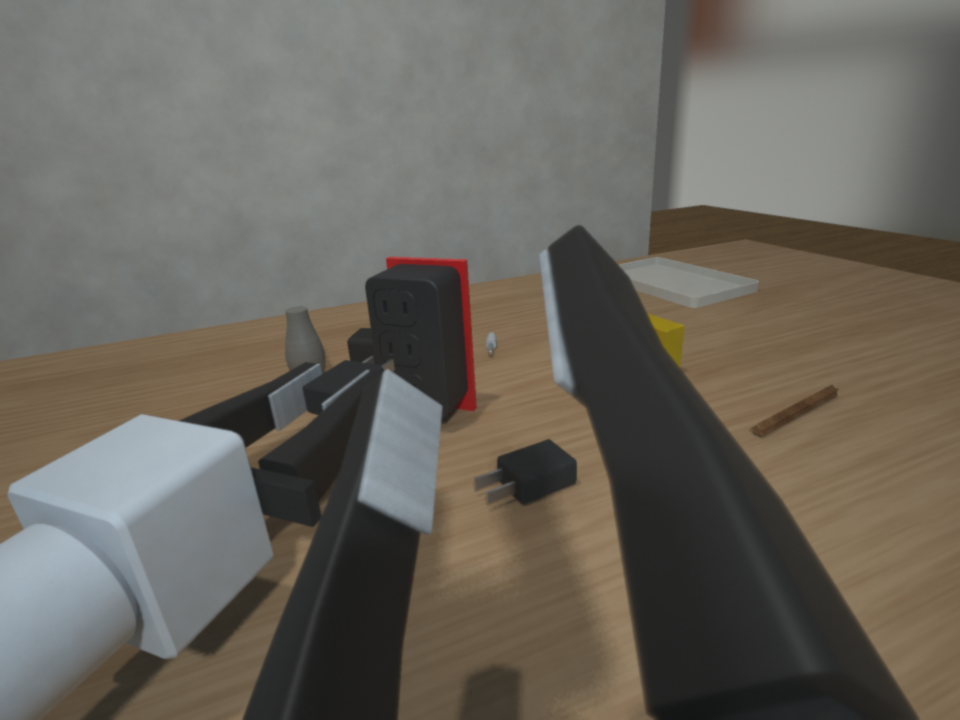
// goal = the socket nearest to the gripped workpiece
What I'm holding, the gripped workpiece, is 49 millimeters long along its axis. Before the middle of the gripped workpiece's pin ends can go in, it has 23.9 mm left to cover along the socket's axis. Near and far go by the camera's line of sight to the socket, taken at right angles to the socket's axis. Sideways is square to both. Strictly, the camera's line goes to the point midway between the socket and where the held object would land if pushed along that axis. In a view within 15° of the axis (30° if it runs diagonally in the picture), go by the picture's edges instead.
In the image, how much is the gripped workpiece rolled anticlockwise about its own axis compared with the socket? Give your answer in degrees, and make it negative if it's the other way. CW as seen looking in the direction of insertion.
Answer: 0
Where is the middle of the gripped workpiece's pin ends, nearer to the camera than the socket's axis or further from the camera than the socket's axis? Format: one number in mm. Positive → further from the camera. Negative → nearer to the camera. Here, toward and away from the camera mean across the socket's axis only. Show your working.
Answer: Tip at (383, 362), socket at (399, 349)
Gap along the axis ≈ 23.9 mm
Pushed straight in, it lands at (404, 346)
Its miss has a component of 5.6 px nearer to the camera
Scale that way ≈ 1.38 px/mm
Offset = 5.6 / 1.38 = 4.1 mm
=> -4.1
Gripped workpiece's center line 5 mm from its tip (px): (378, 366)
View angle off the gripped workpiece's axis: 43 degrees
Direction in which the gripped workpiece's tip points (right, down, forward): [0.42, -0.39, 0.82]
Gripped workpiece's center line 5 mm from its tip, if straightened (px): (378, 366)
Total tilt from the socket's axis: 4 degrees
